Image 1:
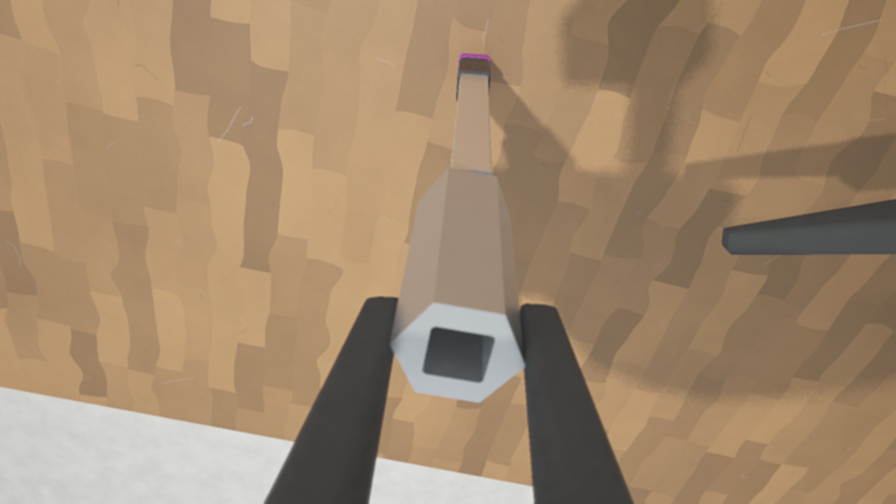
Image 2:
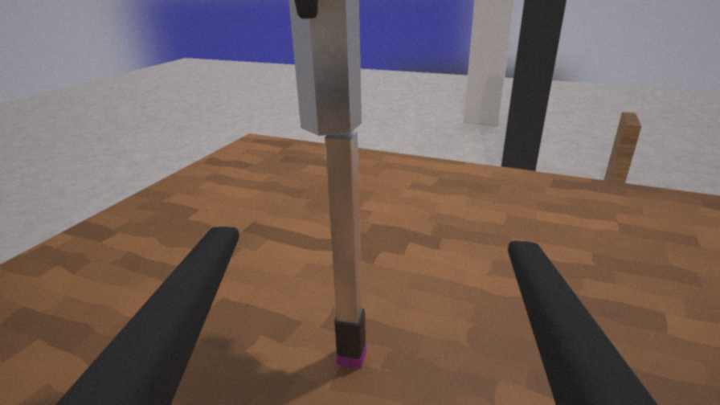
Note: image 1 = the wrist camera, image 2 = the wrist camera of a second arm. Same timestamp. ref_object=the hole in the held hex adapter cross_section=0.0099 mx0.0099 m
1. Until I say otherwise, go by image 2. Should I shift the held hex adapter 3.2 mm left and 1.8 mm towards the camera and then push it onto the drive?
No. That move goes the wrong way. Turn the held hex adapter 7° counterclockwise, as seen from its tail end. Move the held hex adapter 3.2 mm right and 1.8 mm towards the camera. Then guide it straight on.
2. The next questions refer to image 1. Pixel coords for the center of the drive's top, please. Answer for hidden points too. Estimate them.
(469, 189)
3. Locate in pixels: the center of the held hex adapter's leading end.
(464, 208)
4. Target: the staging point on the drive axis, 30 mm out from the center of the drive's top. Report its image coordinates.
(467, 260)
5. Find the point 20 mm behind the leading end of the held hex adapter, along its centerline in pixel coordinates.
(462, 254)
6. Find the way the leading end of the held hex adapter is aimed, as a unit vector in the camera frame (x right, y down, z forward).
[0.05, -0.53, 0.84]
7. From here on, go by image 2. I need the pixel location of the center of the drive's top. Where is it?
(341, 134)
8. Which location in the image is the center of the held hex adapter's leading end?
(331, 126)
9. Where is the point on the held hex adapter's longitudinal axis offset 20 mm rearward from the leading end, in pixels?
(328, 66)
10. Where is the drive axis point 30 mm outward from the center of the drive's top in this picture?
(336, 42)
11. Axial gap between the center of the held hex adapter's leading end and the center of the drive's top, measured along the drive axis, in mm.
2.5 mm
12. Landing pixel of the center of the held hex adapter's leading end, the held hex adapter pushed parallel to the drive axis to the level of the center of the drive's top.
(331, 133)
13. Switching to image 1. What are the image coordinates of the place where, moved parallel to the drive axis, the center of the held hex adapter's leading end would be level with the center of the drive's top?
(465, 203)
